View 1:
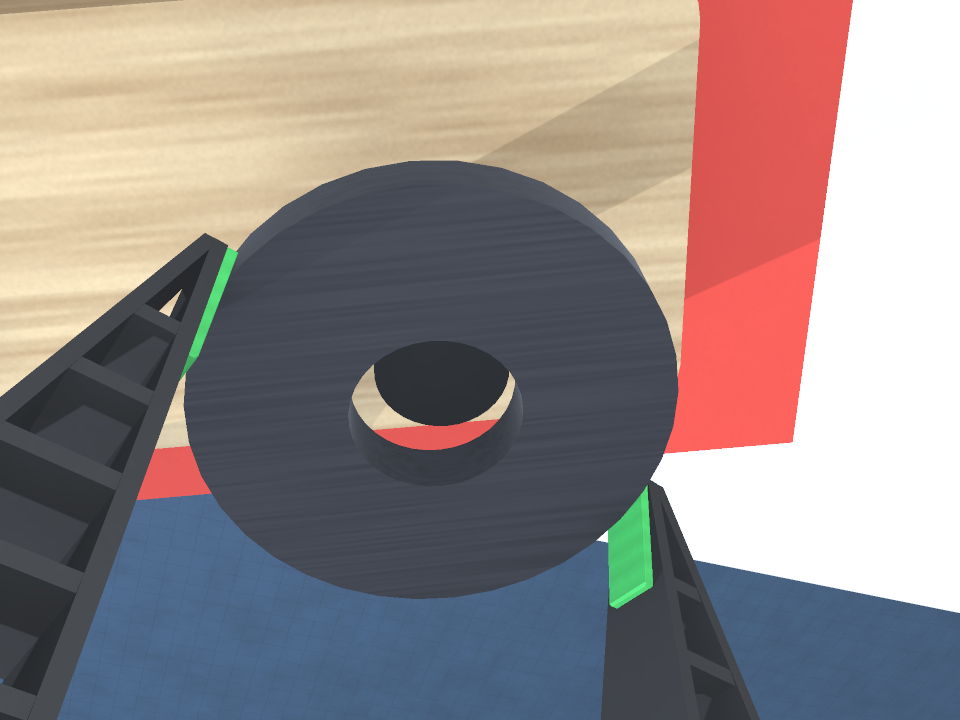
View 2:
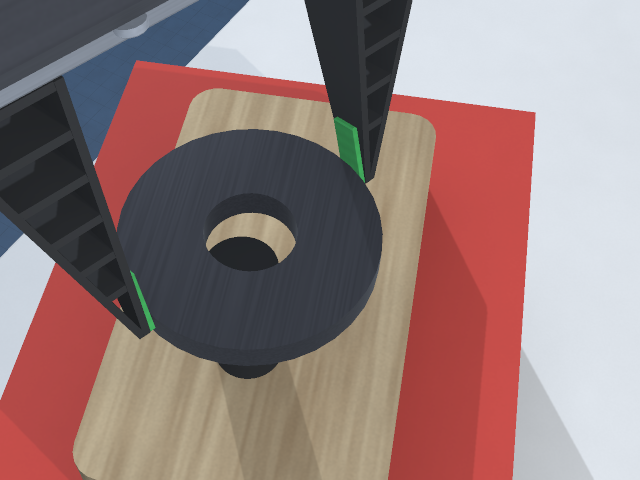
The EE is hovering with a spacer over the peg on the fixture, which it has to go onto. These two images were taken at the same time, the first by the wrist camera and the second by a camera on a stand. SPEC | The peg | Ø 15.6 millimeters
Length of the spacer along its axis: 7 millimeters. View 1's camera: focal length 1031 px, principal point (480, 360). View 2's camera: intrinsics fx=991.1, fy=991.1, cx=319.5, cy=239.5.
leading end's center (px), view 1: (432, 382)
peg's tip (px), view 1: (442, 371)
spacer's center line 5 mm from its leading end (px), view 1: (435, 407)
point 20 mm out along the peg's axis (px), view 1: (449, 484)
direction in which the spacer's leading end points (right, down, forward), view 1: [-0.09, -0.51, 0.85]
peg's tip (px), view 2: (240, 267)
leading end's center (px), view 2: (251, 250)
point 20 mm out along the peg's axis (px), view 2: (234, 207)
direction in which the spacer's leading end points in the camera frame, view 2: [-0.04, 0.55, 0.83]
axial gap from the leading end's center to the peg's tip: 5.3 mm
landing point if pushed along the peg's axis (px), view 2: (252, 265)
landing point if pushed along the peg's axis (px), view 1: (431, 356)
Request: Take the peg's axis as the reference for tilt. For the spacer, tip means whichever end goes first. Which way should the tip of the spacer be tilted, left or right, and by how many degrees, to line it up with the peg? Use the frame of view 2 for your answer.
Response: Right, 2 degrees
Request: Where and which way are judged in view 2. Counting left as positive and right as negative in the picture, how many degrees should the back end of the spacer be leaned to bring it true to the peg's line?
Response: 2°
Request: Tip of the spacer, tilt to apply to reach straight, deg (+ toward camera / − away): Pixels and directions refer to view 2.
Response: 2°
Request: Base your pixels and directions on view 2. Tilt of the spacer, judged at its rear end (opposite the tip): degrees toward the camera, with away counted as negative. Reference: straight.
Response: 2°
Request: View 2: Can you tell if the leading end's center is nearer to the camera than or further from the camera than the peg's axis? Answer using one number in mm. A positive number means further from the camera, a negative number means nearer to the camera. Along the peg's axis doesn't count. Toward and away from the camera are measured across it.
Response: 0.3
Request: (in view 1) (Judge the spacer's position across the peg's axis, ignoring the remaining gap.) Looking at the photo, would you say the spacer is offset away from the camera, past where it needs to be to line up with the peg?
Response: No
